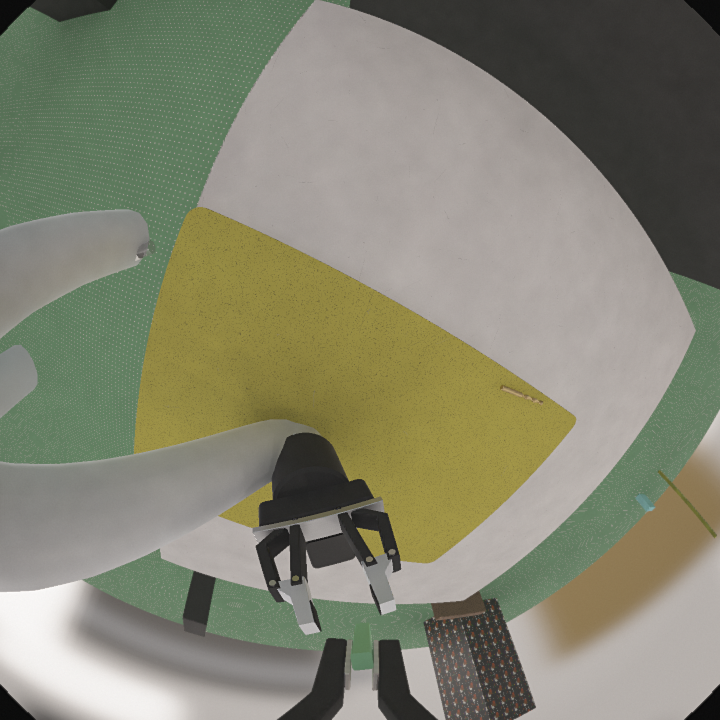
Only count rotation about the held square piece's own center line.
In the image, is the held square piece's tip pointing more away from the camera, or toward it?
Away
